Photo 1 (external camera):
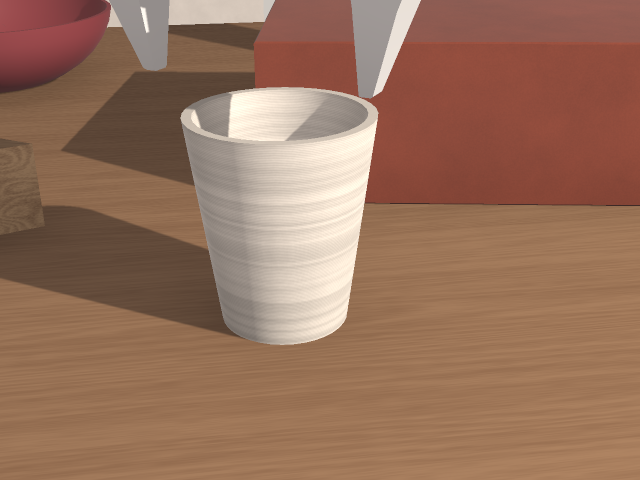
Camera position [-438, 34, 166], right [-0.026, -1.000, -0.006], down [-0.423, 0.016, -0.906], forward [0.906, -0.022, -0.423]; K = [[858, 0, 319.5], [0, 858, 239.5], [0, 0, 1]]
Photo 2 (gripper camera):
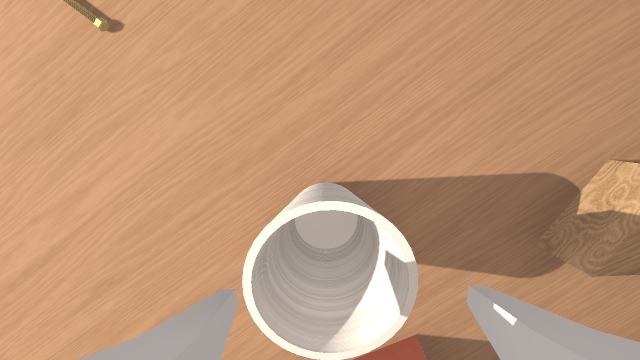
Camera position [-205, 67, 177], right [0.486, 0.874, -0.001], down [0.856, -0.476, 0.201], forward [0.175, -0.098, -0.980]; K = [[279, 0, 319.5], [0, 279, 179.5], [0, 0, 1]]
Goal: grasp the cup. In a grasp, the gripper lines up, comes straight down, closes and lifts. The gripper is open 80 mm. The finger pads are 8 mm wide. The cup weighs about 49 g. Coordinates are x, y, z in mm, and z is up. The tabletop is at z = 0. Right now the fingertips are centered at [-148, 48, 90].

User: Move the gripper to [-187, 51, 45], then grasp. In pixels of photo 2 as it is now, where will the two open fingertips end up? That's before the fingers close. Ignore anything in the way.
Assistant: [225, 174] and [391, 171]

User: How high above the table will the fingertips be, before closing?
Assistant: 45 mm

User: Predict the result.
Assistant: A finger catches its edge, and pushes it aside.

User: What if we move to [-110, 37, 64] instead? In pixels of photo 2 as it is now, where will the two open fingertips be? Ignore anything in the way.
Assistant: [277, 336] and [447, 334]

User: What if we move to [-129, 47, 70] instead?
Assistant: [271, 304] and [457, 301]

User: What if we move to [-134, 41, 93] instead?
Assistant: [238, 341] and [466, 338]

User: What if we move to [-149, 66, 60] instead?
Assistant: [289, 235] and [468, 232]

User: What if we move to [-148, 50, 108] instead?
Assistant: [226, 330] and [505, 326]

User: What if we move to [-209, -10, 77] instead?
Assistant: [28, 217] and [240, 214]

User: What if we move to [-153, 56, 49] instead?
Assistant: [268, 230] and [433, 227]
